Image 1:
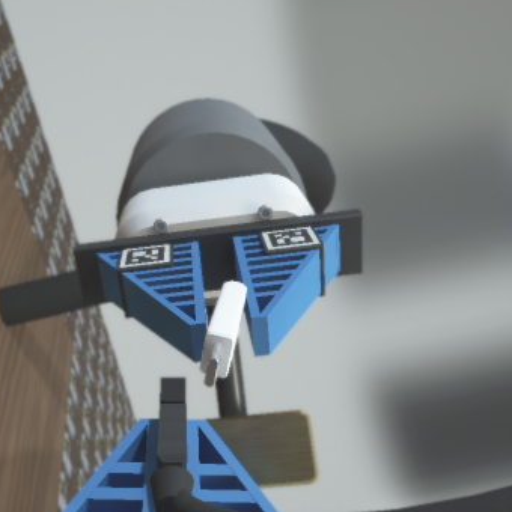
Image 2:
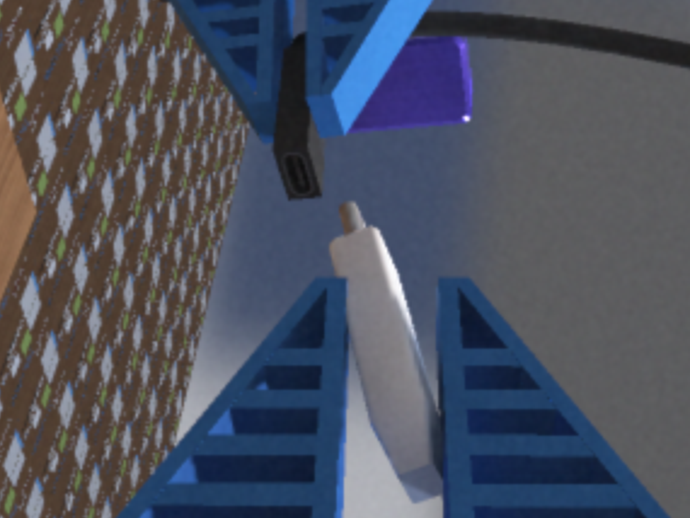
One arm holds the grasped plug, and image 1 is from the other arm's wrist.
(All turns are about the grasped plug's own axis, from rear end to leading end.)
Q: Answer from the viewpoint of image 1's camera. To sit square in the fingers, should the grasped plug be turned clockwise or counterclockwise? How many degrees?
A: counterclockwise, 14.9 degrees
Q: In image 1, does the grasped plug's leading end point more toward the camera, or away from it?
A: toward
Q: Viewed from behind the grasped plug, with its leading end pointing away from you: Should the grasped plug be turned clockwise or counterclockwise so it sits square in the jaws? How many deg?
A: clockwise, 14.9 degrees
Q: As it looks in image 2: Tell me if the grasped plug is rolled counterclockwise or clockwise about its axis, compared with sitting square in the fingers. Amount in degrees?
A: counterclockwise, 14.9 degrees
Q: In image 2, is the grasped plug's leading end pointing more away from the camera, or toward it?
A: away
